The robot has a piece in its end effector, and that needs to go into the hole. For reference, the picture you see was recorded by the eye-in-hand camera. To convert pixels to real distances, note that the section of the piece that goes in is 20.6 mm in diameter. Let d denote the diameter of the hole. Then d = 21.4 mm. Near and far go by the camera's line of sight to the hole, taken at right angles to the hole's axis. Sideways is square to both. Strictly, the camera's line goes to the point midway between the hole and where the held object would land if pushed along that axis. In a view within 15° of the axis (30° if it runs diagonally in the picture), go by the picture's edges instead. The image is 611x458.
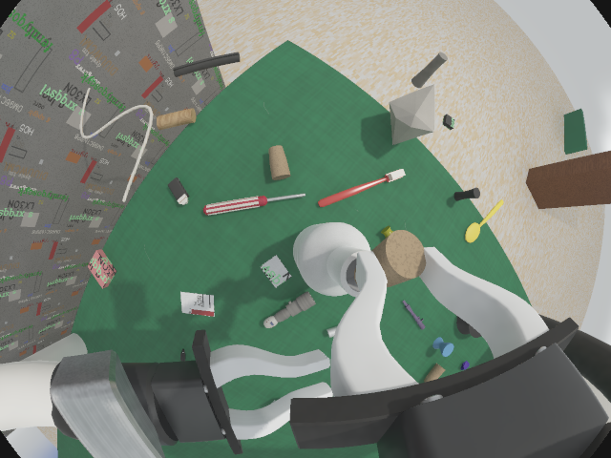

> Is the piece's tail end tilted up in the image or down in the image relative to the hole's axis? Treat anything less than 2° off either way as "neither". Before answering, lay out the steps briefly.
Leading end at (367, 276)
30 mm back along its center line: (398, 258)
If it were straight, that would be at (392, 289)
The difference has a component of 30.0 px up in the image
At about 2.29 px/mm, that's 30.0 / 2.29 = 13.1 mm
Its tail end leans asin(13.1 / 30) = 26° that way, so its leading end points down in the image
=> up
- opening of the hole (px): (363, 274)
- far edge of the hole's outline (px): (377, 282)
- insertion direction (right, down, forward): [-0.11, 0.00, 0.99]
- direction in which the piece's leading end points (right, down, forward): [-0.22, 0.43, 0.87]
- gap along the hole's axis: 5.9 mm
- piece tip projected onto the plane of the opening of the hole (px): (363, 274)
